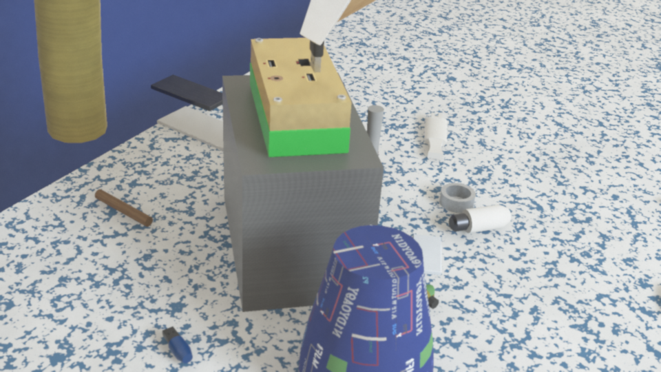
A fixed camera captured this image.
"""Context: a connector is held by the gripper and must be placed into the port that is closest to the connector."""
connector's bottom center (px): (315, 68)
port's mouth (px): (310, 77)
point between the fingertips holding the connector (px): (315, 33)
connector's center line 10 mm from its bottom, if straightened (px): (315, 55)
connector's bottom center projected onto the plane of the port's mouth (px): (314, 76)
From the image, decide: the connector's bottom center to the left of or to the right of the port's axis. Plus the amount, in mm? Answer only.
right, 3 mm
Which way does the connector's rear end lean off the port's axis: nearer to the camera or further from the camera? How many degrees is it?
nearer, 2°
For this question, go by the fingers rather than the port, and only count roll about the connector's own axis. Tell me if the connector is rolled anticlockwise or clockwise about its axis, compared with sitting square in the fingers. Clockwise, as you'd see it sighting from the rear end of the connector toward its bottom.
anticlockwise
